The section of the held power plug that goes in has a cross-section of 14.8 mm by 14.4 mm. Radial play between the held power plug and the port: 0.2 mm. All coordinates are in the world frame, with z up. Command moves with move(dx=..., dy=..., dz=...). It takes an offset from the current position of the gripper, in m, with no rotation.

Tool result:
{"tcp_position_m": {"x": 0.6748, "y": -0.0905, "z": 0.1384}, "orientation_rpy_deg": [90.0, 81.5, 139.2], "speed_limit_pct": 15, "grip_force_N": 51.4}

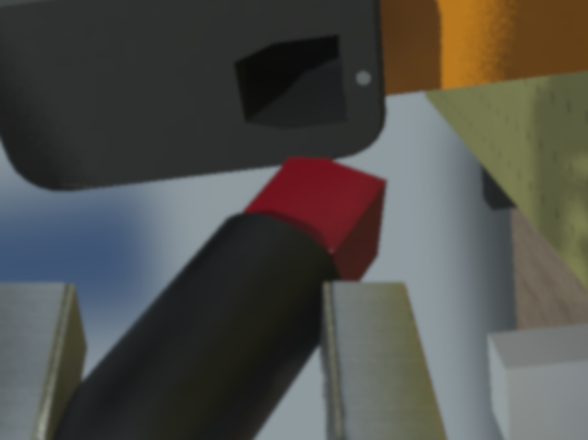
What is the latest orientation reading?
[90.0, 81.5, 139.2]
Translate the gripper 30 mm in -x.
move(dx=-0.0300, dy=0.0000, dz=0.0000)
